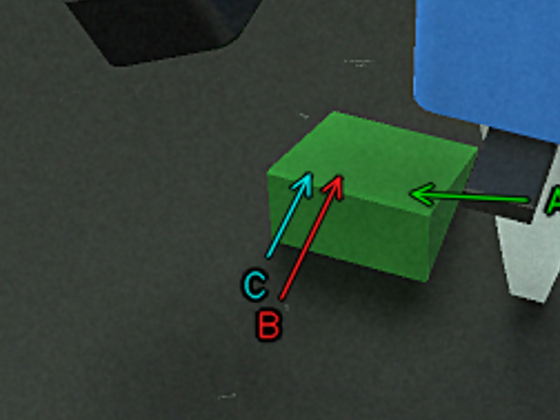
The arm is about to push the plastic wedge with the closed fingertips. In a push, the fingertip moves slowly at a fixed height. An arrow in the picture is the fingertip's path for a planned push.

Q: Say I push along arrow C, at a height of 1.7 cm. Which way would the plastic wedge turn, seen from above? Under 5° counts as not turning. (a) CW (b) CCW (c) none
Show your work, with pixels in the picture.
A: The push goes from (268, 256) to (308, 175).
In the picture, it goes mostly up.
The center of mass is at (369, 190). Projected to the push's height, it's at (370, 175).
The push's line passes left of the center of mass.
Pushing up, left of the center of mass, turns it clockwise.
Answer: a
